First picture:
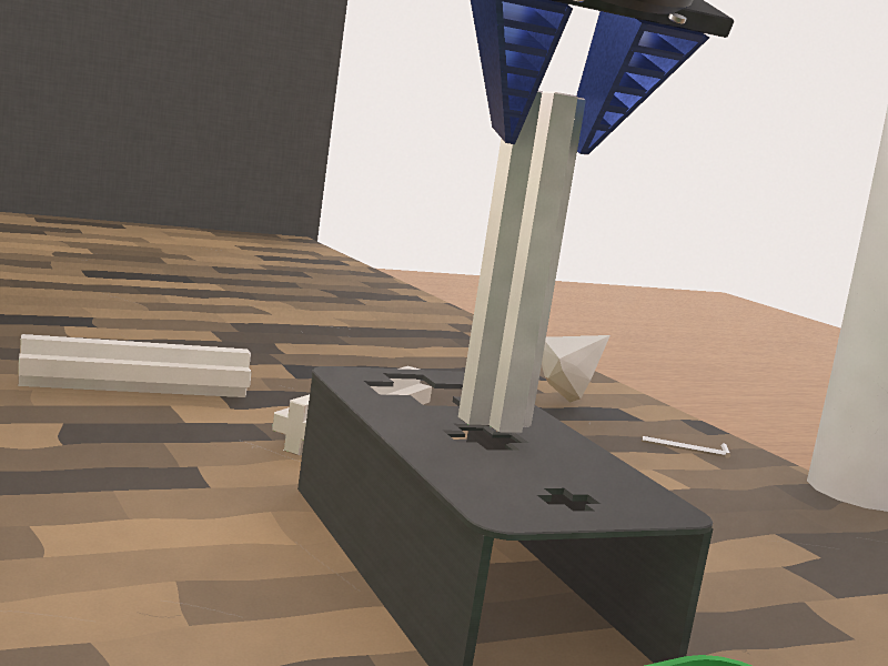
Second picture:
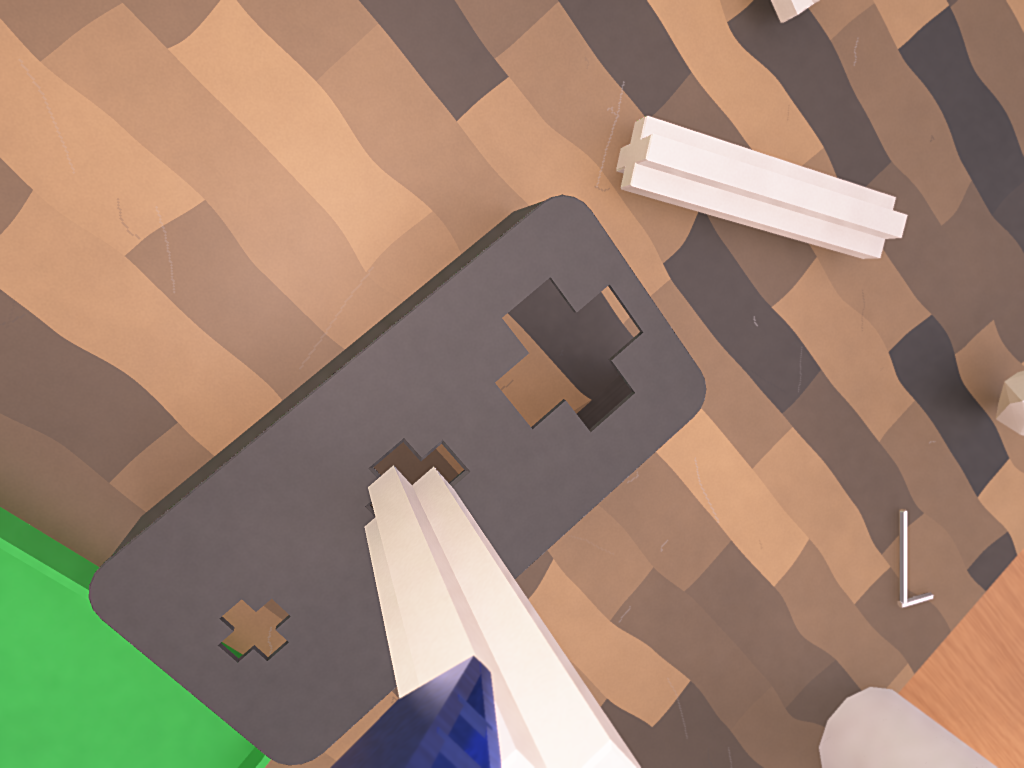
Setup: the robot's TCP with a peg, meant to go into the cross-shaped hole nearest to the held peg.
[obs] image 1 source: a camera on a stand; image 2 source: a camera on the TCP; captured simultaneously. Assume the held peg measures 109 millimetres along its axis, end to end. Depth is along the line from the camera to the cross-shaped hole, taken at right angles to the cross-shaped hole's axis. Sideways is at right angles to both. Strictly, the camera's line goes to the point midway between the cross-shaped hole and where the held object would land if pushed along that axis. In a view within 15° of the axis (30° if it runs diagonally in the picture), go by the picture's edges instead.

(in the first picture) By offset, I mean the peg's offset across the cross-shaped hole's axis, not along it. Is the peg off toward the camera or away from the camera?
toward the camera
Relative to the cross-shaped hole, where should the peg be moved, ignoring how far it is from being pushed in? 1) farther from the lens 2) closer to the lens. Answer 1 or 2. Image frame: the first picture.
1
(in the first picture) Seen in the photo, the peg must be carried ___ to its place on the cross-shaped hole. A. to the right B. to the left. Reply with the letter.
B
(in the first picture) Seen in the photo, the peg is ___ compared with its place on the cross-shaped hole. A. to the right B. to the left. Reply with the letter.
A
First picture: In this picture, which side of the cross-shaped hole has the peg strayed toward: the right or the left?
It has strayed toward the right.
